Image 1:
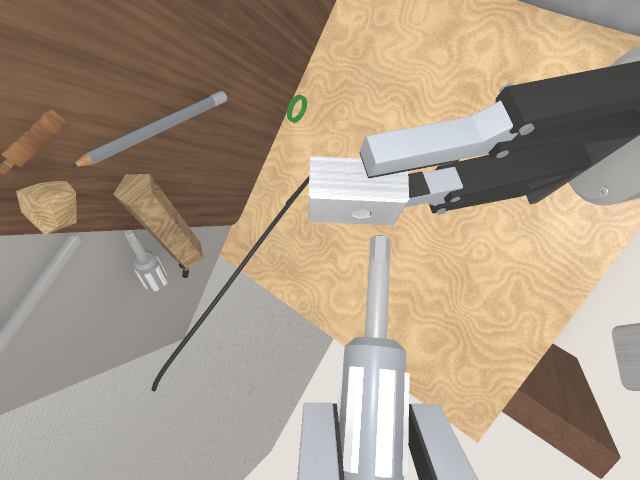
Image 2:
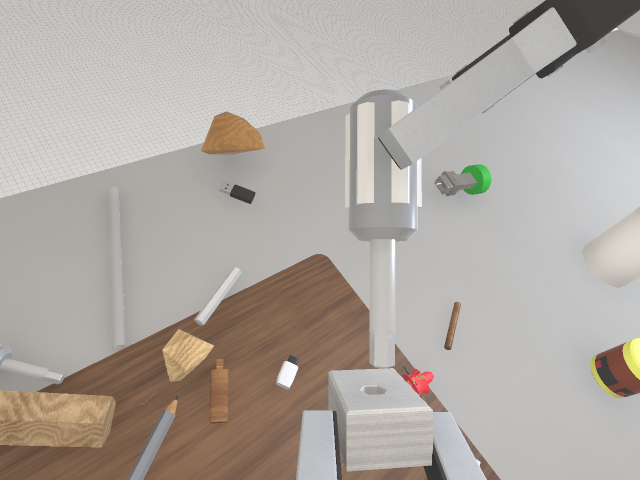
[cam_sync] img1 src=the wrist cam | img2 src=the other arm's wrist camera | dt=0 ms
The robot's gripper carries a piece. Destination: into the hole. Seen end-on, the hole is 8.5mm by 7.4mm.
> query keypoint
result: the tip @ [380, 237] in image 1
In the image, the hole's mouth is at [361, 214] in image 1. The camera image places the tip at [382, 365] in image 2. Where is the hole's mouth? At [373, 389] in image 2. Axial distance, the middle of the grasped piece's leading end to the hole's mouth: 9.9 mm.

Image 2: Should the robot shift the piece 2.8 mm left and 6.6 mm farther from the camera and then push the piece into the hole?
Not yet. Tilt the piece's back end 4 degrees closer to the camera, pivoting on its tip. Turn it 23 degrees counterclockwise, as seen from its back end. Then make that move, and guide it straight in.
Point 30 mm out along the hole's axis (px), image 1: [362, 289]
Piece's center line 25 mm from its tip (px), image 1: [377, 302]
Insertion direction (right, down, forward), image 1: [0.03, -0.95, 0.32]
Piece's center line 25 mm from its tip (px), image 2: [382, 283]
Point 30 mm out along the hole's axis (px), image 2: [373, 296]
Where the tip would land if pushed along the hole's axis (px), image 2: [382, 398]
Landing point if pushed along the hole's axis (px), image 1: [380, 214]
